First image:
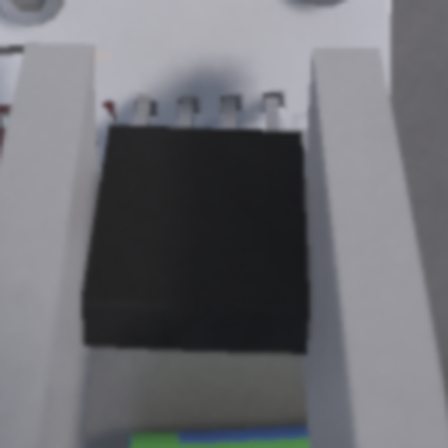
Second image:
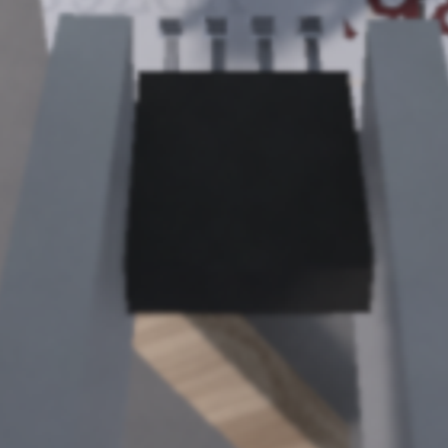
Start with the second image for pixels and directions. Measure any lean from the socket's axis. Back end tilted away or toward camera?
toward
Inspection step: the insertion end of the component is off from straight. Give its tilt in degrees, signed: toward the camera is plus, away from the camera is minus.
-3.0°
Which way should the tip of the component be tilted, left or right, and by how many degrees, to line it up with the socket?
Right, 4.3 degrees
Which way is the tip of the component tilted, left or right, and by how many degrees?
Left, 4.3 degrees
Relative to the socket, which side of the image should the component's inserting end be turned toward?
Right
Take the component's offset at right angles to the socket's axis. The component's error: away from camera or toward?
Away from the camera.
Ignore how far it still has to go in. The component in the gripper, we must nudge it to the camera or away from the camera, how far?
To the camera, 0.9 mm.
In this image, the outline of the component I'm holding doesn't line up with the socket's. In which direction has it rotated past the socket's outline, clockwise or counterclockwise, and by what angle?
Clockwise, 3.8°.
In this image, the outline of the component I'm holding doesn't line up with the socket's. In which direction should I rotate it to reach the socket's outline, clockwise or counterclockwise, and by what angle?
Counterclockwise, 3.8°.
